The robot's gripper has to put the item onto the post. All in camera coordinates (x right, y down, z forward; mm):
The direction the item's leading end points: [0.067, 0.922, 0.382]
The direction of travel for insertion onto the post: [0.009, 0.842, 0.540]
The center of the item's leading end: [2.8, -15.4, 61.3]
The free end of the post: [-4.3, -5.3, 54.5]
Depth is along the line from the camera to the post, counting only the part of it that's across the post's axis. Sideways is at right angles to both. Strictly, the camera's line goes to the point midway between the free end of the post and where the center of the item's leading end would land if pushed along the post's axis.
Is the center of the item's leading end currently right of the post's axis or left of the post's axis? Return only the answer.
right
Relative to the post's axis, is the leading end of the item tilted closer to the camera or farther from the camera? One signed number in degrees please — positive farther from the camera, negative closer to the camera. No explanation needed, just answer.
-10.2
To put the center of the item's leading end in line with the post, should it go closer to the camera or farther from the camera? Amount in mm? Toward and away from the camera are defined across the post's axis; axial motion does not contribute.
11.1 mm closer
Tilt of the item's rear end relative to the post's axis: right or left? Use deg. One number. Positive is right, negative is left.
-3.2
